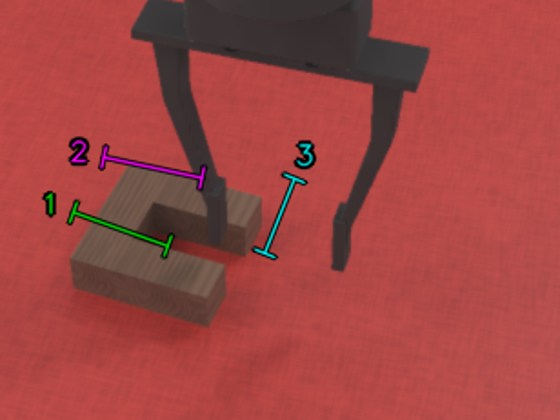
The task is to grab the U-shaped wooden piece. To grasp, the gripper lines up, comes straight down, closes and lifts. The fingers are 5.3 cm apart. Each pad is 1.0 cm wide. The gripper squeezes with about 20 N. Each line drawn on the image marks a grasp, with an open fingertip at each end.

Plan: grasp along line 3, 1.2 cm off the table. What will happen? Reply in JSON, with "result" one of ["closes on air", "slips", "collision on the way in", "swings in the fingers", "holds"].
{"result": "closes on air"}
